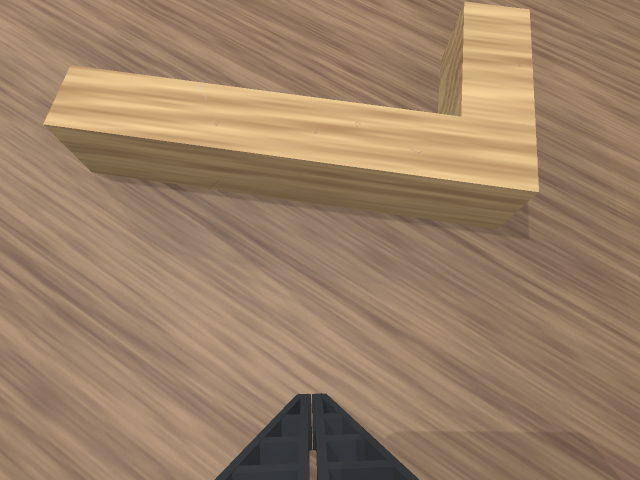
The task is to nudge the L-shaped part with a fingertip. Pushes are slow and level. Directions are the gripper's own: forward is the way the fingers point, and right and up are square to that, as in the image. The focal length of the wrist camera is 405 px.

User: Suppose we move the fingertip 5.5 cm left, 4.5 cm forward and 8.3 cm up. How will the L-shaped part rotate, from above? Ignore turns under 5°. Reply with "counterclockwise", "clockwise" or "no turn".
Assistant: clockwise

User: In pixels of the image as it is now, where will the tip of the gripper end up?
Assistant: [140, 106]
